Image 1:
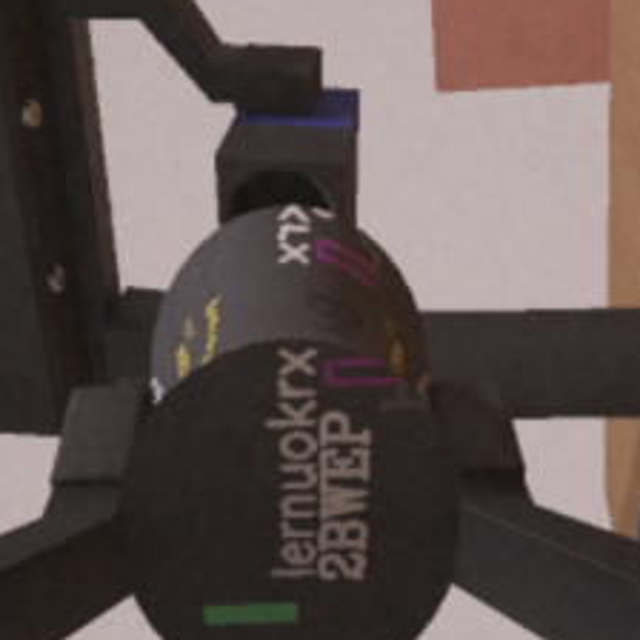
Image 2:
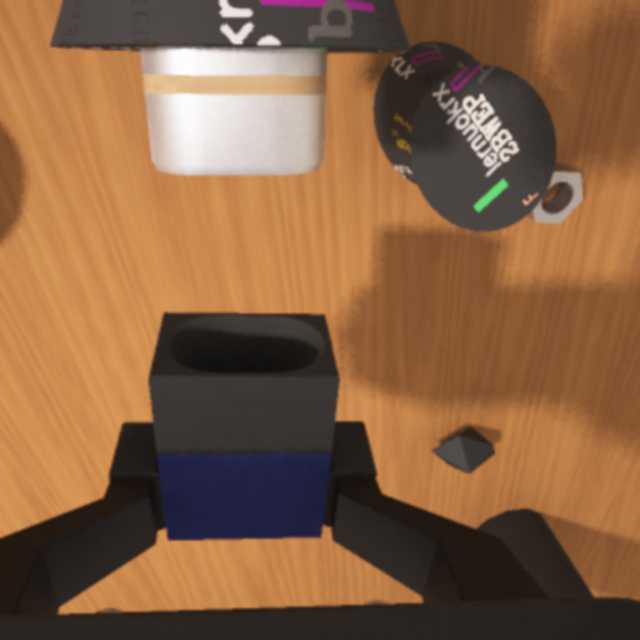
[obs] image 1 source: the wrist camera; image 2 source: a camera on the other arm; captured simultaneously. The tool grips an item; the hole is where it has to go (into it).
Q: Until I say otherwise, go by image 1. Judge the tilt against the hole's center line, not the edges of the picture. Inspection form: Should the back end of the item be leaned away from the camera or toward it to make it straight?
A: The back end should be leaned 4° away from the camera.

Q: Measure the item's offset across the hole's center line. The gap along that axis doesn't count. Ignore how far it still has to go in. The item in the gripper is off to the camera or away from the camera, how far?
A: To the camera, 2.3 mm.

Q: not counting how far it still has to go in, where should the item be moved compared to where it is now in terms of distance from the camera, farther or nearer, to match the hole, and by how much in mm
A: farther, 2.3 mm

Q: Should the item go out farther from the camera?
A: Yes

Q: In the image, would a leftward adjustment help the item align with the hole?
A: Yes

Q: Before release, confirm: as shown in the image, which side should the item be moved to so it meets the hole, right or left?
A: Left

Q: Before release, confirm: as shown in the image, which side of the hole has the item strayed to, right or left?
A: Right

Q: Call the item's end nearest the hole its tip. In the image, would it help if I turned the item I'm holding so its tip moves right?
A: Yes

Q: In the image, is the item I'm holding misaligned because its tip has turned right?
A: No
